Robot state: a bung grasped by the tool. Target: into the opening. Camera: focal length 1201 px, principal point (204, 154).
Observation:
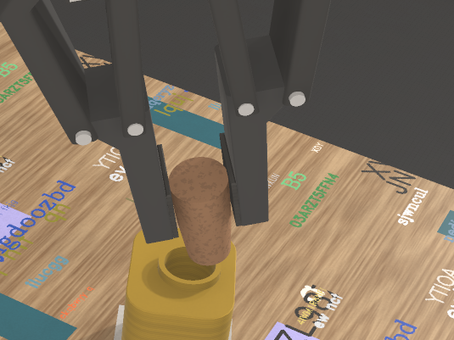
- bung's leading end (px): (208, 248)
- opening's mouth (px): (190, 263)
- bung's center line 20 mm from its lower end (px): (203, 210)
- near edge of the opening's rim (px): (187, 280)
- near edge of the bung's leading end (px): (207, 265)
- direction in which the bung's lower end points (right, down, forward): [0.10, 0.67, 0.74]
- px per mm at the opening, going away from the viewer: 1.8
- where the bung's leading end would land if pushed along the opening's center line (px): (203, 282)
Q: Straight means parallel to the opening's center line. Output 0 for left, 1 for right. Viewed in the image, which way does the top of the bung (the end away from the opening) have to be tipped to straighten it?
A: 1
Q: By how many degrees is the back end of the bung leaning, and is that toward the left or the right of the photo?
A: 11°, toward the left.
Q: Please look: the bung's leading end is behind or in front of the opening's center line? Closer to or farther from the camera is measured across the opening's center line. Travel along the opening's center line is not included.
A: in front
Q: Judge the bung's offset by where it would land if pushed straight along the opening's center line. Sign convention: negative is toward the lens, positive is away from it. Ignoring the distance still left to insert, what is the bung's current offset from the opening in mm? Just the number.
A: -9.4
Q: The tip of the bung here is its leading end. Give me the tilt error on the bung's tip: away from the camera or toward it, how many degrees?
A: Away from the camera, 14°
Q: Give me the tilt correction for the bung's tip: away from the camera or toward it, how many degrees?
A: Toward the camera, 14°
